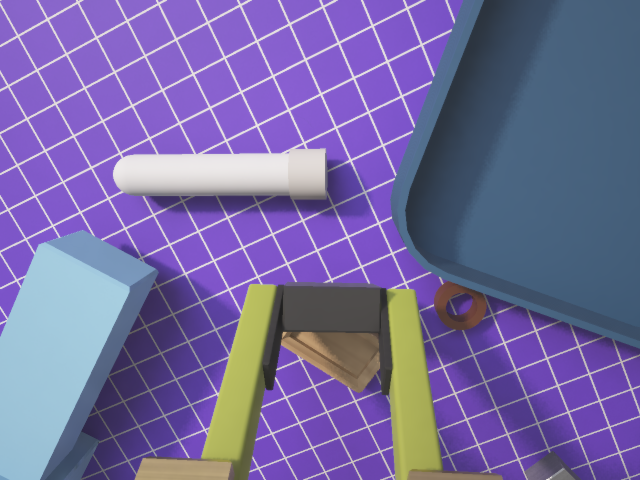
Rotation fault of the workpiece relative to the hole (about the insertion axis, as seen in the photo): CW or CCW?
CCW
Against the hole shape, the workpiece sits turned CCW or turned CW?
CCW
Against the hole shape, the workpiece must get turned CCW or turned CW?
CW
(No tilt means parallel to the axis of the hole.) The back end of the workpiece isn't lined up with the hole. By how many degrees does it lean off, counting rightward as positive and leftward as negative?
+3°
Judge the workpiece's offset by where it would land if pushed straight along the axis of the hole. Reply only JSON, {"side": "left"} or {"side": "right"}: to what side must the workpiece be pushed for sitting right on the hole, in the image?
{"side": "right"}
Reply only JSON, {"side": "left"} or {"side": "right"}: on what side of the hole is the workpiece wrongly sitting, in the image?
{"side": "left"}
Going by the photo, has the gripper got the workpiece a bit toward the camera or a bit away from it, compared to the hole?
A bit toward the camera, 20.2 mm.
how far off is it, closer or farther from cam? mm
closer, 20.2 mm
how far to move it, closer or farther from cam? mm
farther, 20.2 mm
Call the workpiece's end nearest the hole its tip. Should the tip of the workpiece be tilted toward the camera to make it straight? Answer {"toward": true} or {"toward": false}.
{"toward": true}
